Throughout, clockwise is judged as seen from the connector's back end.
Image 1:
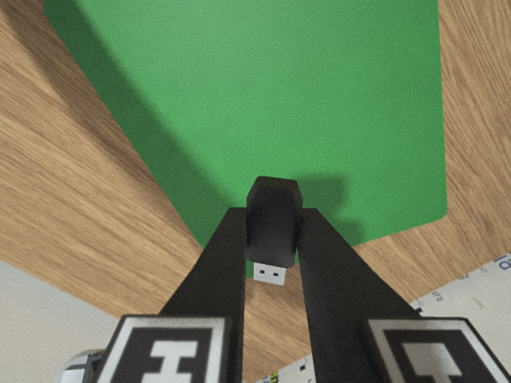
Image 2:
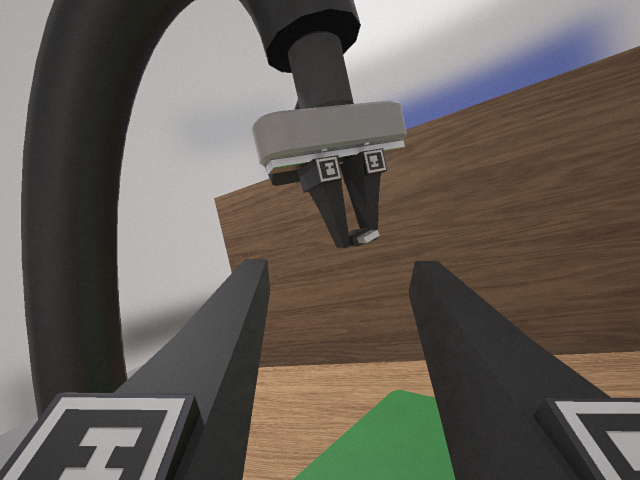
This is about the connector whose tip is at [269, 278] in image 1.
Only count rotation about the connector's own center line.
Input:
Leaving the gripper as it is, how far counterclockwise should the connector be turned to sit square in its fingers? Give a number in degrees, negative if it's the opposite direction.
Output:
13
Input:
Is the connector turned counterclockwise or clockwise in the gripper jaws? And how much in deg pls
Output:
clockwise, 13°
